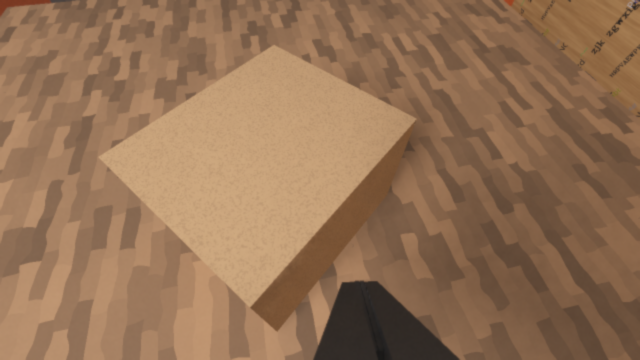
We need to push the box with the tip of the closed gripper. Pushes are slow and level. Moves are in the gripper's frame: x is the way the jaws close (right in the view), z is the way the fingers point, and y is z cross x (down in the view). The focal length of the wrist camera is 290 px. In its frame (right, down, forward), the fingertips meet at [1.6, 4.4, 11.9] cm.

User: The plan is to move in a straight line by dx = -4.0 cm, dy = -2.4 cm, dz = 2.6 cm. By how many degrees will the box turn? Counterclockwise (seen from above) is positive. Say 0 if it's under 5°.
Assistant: -13

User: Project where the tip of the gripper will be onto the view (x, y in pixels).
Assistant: [267, 212]

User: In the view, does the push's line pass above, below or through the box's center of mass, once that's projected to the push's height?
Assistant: Below it
